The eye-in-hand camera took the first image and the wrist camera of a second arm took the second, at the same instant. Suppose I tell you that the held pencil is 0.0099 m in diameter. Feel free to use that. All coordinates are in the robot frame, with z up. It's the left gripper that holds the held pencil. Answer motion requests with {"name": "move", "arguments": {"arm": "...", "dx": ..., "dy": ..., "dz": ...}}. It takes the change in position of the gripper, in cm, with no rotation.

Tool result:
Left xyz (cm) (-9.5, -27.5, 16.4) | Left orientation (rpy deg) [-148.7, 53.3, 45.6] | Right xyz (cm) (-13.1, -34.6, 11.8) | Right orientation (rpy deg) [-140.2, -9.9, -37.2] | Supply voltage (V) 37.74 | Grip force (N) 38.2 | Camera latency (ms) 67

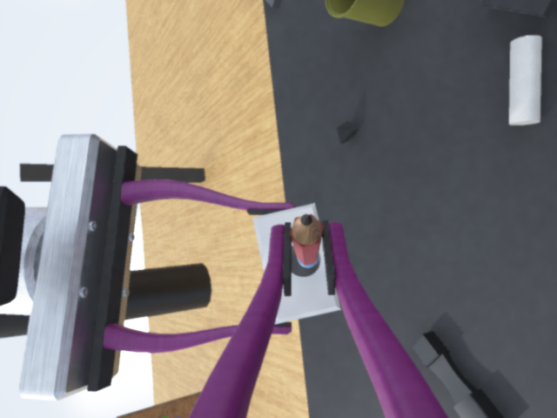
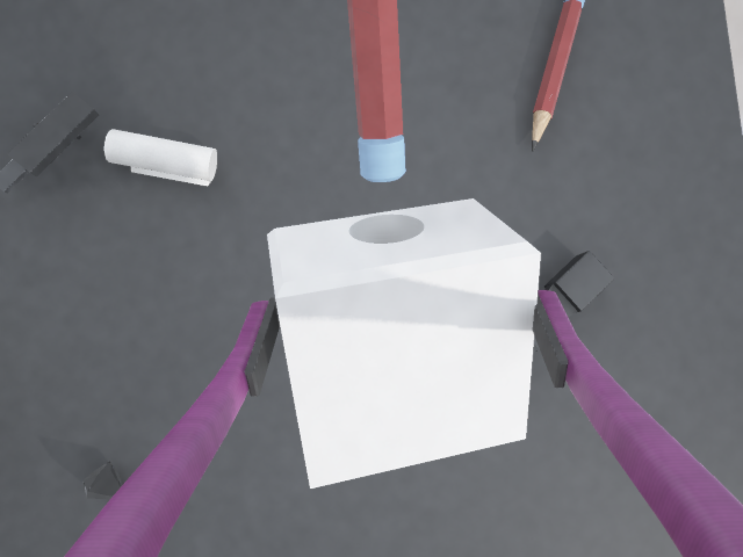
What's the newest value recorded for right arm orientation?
[-140.2, -9.9, -37.2]
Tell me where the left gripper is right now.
(-9.5, -27.5, 16.4)
